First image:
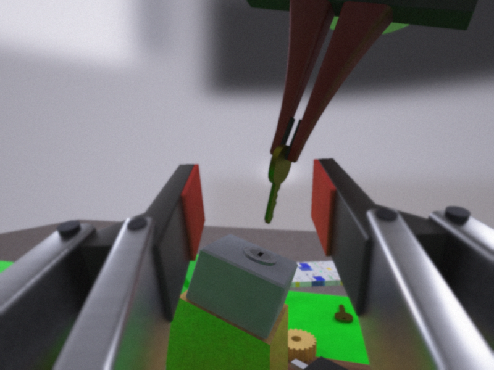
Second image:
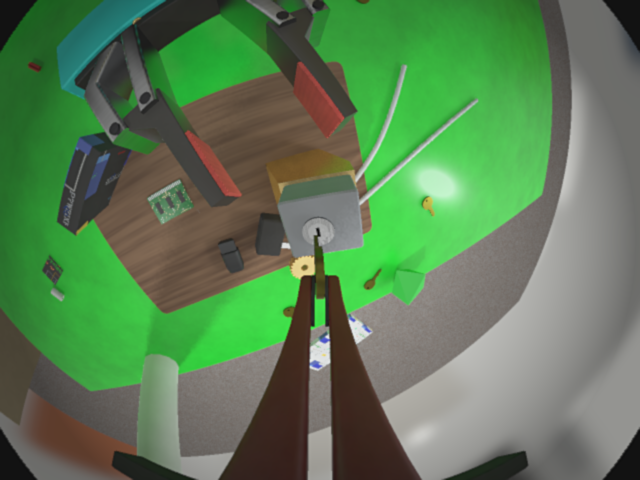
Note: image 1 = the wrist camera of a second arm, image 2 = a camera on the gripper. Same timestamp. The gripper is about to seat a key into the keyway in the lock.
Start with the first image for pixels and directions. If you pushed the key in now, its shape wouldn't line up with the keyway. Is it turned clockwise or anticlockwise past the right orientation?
It's turned clockwise past it.
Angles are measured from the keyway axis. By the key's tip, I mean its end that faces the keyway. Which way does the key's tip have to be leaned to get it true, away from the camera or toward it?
Toward
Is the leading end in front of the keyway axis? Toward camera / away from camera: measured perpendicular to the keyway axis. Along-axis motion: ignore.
Yes
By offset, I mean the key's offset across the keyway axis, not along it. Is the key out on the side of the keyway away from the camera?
No
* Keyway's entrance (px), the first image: (260, 254)
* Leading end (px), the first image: (267, 223)
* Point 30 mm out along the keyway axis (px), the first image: (277, 204)
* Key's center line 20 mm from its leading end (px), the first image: (275, 187)
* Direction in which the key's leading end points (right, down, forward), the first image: [-0.19, 0.95, 0.25]
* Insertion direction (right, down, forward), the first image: [-0.30, 0.94, 0.14]
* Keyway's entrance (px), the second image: (318, 232)
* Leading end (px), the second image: (315, 238)
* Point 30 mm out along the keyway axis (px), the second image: (319, 263)
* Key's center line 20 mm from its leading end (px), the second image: (317, 257)
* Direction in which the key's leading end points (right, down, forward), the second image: [-0.06, -0.43, 0.90]
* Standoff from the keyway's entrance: 20.8 mm
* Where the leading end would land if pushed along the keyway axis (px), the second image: (315, 219)
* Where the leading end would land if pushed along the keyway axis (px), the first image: (255, 258)
